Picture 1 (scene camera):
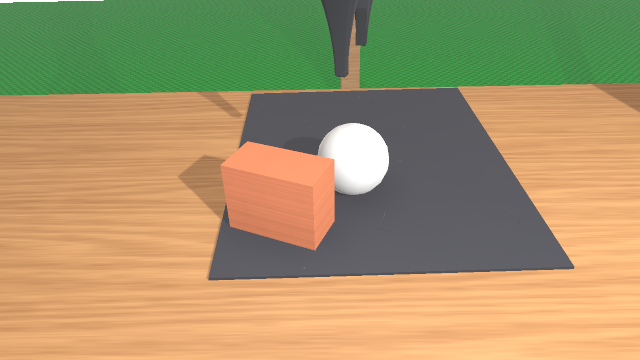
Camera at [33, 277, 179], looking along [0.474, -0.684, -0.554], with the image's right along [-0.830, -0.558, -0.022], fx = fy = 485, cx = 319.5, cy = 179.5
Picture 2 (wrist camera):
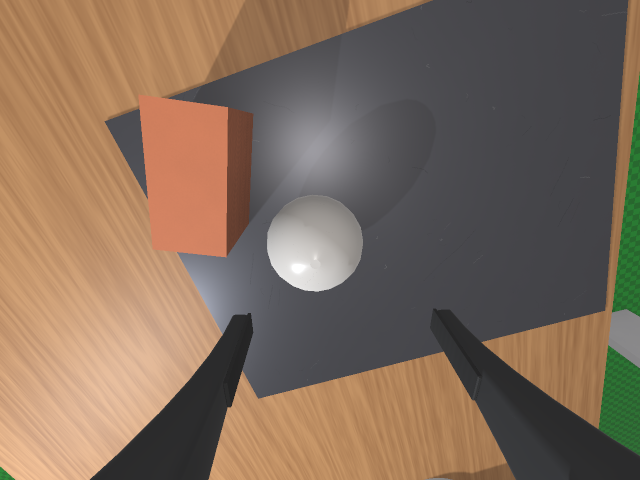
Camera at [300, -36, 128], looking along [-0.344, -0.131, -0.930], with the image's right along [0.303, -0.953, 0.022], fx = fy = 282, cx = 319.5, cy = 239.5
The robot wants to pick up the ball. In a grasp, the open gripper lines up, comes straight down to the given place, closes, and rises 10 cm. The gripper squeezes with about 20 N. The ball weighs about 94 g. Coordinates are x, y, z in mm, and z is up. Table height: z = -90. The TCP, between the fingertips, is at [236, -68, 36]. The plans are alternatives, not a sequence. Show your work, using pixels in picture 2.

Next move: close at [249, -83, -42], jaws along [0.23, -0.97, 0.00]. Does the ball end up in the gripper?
Open fingertips: [303, 229] and [412, 236]
Their height above the table: 48 mm
Way in: a finger hits the ball at [301, 246].
Answer: No.

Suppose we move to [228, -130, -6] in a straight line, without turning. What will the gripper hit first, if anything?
Path of the gripper's tip: [342, 320] to [432, 311]
Height above the table: 126 mm to 84 mm
Nothing is in the way.
Answer: Nothing

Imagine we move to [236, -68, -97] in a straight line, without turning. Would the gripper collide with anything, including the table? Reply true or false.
Path of the gripper's tip: [342, 320] to [326, 219]
Height above the table: 126 mm to -7 mm
After 72 mm, a finger hits the ball at [274, 256].
Answer: true

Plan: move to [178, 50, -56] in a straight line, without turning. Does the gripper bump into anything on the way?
Path of the gripper's tip: [342, 320] to [147, 264]
Height above the table: 126 mm to 34 mm
Nothing is in the way.
Answer: No.
